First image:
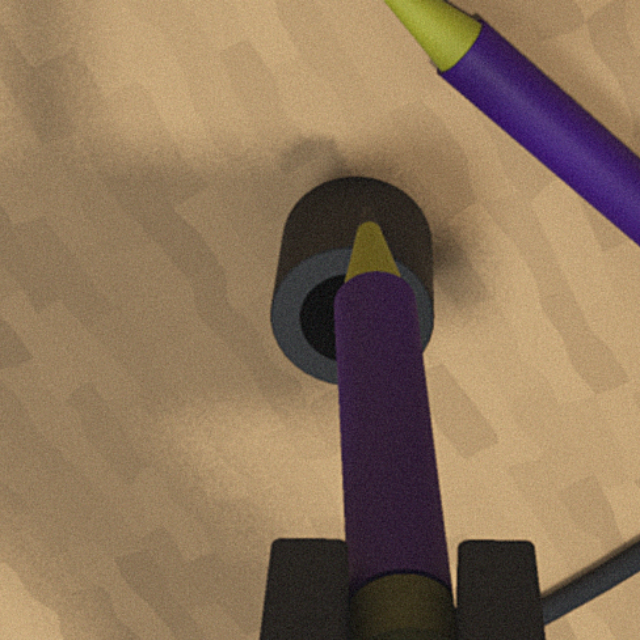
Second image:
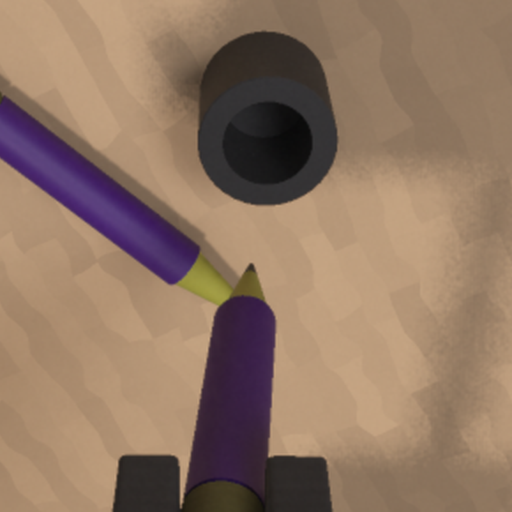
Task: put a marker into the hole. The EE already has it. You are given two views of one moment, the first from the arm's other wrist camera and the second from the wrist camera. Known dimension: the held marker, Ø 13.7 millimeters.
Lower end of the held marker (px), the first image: [366, 209]
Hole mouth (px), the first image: [352, 319]
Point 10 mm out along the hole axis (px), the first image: [350, 346]
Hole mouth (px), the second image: [267, 144]
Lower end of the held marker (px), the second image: [251, 265]
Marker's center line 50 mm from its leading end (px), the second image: [239, 370]
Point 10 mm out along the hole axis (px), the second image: [269, 162]
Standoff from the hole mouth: 7.7 mm
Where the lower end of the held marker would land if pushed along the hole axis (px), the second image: [250, 249]
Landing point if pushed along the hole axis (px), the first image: [367, 191]
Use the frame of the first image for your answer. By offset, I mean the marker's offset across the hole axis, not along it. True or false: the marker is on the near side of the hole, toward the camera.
True
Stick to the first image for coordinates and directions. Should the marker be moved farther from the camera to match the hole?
Yes
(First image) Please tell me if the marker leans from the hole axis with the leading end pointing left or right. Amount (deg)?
Left, 4°
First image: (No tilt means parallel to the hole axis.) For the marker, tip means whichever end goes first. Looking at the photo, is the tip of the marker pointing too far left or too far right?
It's pointing too far left.
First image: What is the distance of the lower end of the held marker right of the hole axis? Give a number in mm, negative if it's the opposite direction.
1.6
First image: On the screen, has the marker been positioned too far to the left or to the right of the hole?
It has been positioned too far to the right.
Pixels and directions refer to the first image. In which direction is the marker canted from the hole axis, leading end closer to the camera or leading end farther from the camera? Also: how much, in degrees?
Closer, 5°
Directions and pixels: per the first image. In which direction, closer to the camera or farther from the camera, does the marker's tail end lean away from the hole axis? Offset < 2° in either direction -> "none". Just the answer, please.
Farther
